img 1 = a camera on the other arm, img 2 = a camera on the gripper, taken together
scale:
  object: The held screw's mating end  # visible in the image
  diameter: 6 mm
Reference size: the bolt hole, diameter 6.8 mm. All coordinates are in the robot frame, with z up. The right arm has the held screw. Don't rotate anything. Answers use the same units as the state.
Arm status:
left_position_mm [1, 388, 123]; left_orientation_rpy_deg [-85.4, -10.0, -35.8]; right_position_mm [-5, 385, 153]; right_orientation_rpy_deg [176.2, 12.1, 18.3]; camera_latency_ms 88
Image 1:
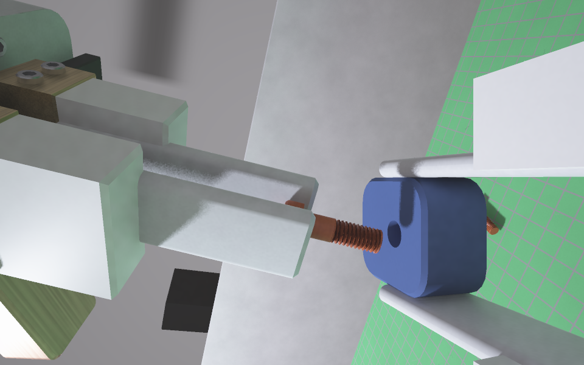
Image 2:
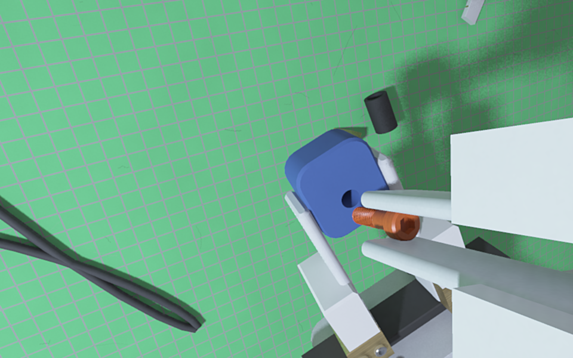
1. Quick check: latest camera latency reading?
88 ms
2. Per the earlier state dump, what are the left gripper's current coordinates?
[1, 388, 123]
